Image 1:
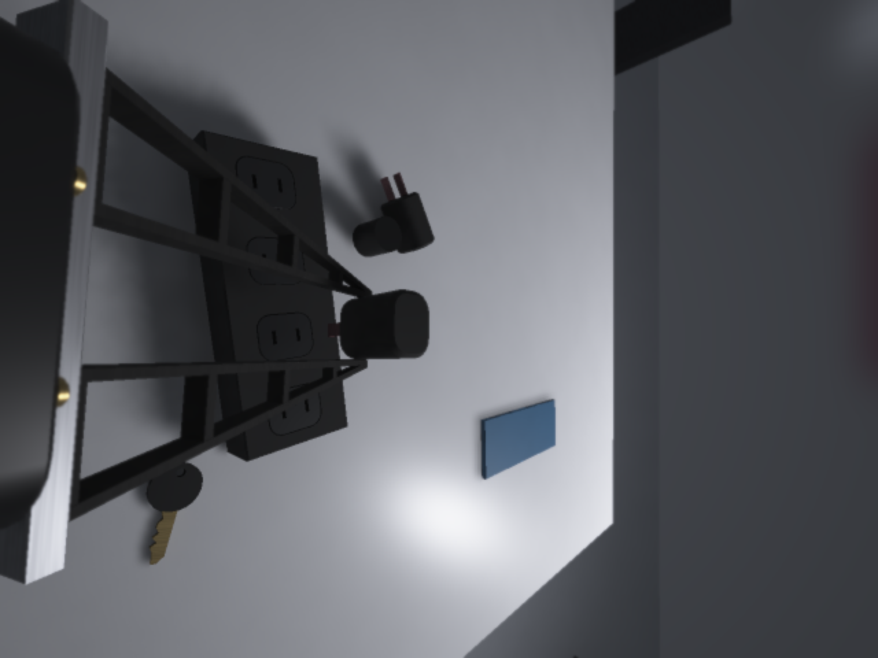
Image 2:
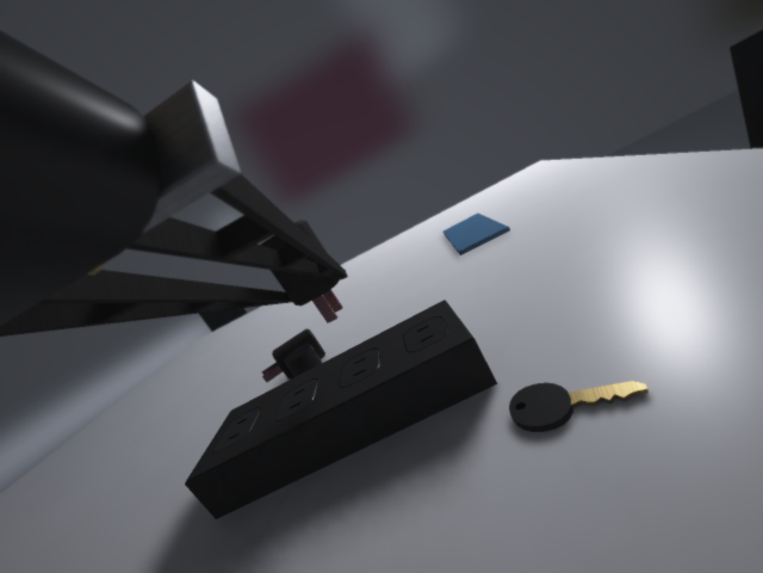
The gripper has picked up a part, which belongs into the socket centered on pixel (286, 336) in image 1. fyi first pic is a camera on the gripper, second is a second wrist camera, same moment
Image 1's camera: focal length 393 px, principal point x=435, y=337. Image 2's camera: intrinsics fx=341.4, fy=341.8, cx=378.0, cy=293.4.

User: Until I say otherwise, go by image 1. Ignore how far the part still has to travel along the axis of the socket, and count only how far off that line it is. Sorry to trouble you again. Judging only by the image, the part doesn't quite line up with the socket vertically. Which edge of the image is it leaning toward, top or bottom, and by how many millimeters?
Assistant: Top, 1.5 mm
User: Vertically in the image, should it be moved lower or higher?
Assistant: Lower
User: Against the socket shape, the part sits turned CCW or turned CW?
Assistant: CW
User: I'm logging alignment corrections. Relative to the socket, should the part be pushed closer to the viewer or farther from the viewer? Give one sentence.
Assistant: It should be pushed closer to the viewer.
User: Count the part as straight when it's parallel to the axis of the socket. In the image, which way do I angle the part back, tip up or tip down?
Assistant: Tip up
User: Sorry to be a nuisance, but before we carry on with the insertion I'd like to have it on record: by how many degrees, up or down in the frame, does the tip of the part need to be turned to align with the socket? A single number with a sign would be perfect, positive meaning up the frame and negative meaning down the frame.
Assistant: +2°
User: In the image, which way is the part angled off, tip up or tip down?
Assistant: Tip down
